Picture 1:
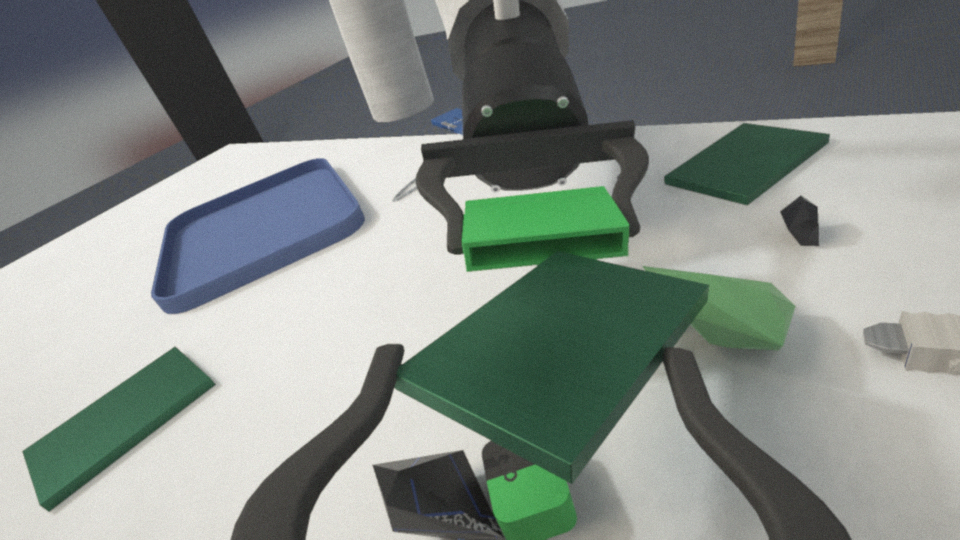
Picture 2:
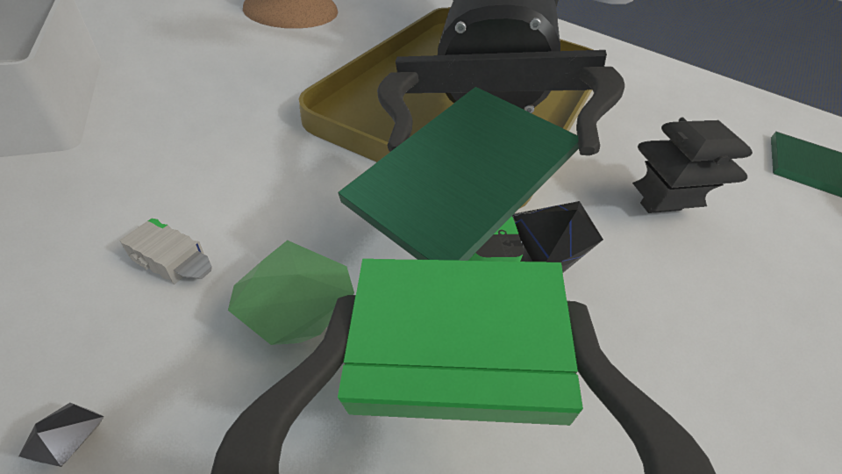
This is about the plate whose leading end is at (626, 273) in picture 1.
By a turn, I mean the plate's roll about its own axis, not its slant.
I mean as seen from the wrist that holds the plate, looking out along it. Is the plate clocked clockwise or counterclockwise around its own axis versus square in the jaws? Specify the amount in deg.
4° counterclockwise
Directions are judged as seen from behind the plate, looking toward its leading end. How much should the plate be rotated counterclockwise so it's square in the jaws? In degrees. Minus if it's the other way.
-4
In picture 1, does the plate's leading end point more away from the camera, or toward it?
away
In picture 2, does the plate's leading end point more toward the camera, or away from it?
toward
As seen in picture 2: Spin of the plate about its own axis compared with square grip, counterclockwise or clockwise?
clockwise
